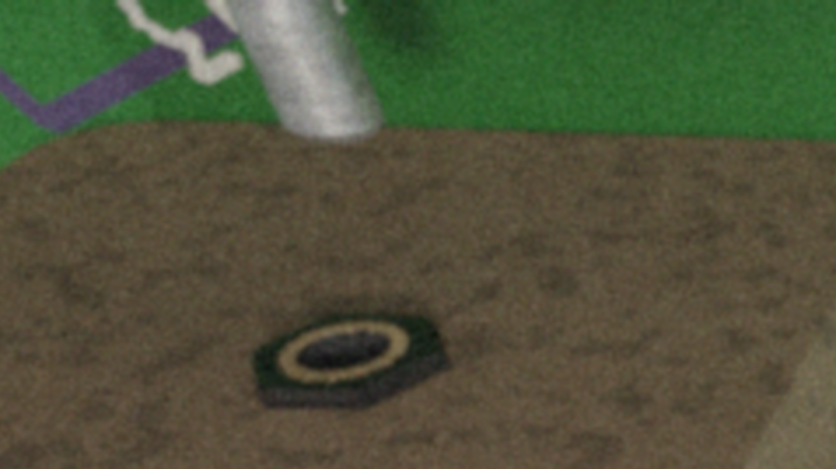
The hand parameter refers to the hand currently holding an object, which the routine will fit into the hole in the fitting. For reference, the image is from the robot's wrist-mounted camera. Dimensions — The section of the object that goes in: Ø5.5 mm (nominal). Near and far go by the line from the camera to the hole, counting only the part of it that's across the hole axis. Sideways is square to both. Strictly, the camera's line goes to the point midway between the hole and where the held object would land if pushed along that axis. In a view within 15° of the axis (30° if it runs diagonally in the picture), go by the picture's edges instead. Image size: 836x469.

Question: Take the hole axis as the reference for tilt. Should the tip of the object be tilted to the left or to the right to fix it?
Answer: The tip should be tilted to the right.

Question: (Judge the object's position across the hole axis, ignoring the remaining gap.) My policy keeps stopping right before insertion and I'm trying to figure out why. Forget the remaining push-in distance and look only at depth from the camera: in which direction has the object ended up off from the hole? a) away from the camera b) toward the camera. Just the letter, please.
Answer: a

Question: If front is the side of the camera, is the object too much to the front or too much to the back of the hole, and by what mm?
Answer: Too much to the back, 1 mm.
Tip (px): (340, 133)
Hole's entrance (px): (344, 350)
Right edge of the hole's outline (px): (391, 338)
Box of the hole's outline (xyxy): [294, 329, 392, 372]
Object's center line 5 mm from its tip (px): (302, 49)
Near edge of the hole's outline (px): (354, 369)
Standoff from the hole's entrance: 13 mm
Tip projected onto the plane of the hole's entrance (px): (446, 316)
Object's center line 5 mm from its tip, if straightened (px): (293, 50)
